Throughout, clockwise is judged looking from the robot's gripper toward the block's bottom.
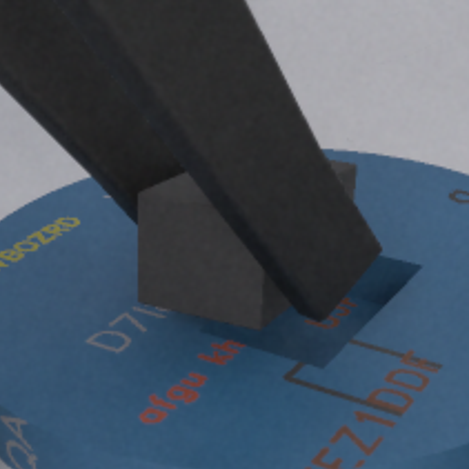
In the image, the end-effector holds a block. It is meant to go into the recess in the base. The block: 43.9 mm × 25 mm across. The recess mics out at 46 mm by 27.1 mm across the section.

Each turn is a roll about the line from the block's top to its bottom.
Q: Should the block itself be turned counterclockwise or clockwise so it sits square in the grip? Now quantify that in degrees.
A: 30 degrees clockwise
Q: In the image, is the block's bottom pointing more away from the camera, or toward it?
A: Away
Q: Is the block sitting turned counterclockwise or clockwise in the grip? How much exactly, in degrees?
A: 30 degrees counterclockwise
